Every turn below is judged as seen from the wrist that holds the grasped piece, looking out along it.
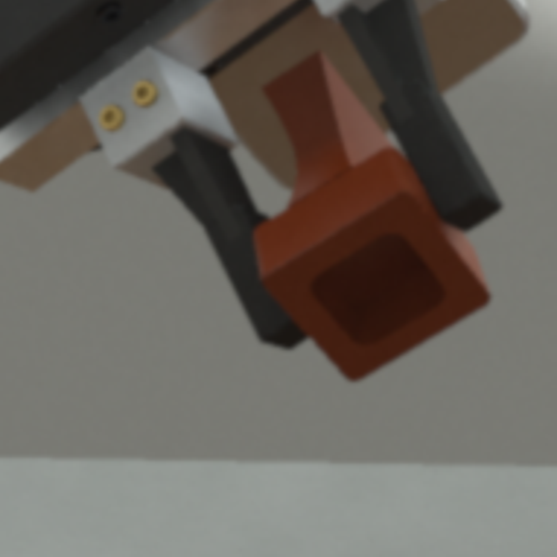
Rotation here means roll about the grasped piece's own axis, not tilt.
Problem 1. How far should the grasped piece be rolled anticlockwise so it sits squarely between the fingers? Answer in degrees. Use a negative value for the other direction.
-4
